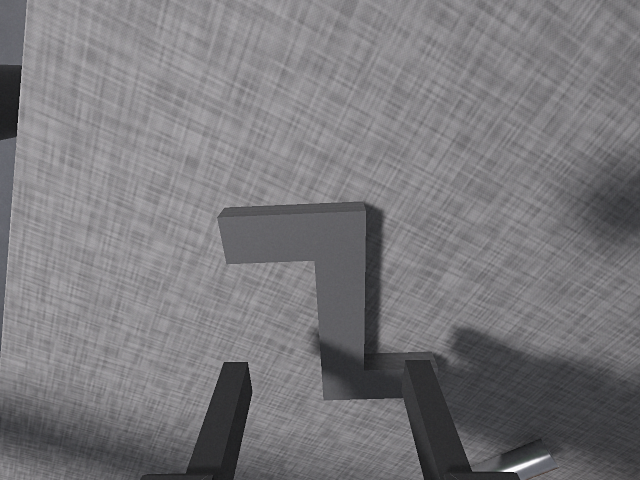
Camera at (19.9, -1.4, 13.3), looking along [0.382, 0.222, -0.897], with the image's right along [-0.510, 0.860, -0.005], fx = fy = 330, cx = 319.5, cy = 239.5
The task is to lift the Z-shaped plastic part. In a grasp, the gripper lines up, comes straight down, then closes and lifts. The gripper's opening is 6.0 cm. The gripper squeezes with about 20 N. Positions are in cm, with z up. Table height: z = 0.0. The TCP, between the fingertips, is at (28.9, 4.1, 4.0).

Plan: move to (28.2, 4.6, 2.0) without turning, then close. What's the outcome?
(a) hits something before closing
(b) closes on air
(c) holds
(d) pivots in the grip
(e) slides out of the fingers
b

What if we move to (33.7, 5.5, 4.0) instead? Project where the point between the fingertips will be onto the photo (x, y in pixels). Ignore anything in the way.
(298, 451)

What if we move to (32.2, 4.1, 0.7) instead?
(292, 363)

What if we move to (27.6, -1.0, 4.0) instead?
(219, 299)

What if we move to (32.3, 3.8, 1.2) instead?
(285, 370)

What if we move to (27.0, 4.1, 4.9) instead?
(354, 364)

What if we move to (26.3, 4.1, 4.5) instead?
(364, 340)

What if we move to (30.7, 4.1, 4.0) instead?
(303, 404)
